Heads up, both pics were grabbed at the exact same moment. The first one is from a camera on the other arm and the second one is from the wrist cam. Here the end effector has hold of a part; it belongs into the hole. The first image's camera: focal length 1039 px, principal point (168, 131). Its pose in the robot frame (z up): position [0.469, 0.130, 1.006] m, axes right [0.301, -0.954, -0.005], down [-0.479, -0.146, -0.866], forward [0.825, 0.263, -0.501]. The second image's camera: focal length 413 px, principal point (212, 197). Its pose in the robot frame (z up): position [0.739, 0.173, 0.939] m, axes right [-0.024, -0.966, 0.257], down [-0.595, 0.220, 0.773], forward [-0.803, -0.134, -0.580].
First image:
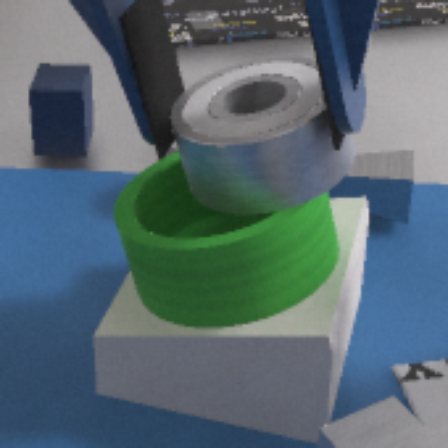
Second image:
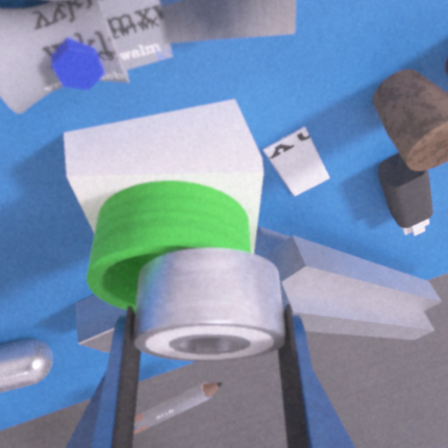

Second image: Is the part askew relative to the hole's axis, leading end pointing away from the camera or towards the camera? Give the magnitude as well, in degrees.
Towards, 3°
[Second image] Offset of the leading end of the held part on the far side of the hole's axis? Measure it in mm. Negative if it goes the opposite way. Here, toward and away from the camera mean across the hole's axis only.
-7.0
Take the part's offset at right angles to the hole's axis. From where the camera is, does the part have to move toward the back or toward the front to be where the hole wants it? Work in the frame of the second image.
back
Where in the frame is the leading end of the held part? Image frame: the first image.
(270, 164)
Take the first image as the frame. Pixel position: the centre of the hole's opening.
(217, 187)
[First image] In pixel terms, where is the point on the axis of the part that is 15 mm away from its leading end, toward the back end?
(254, 100)
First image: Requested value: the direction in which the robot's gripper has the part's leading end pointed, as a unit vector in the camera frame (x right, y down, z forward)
[0.25, 0.85, 0.46]
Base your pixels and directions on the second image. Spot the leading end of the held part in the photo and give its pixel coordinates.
(209, 279)
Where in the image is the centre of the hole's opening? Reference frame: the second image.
(171, 286)
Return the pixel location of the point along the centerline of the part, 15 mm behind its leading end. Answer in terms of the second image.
(209, 341)
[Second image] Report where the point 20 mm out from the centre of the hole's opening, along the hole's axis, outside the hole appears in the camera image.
(166, 366)
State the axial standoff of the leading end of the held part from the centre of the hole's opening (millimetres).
1.1 mm
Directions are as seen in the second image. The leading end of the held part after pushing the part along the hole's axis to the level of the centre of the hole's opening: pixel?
(209, 275)
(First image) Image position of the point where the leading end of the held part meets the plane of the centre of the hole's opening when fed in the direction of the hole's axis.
(271, 169)
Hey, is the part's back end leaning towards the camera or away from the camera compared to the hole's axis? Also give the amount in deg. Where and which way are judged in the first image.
Towards, 3°
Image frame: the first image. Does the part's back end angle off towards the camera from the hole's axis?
Yes
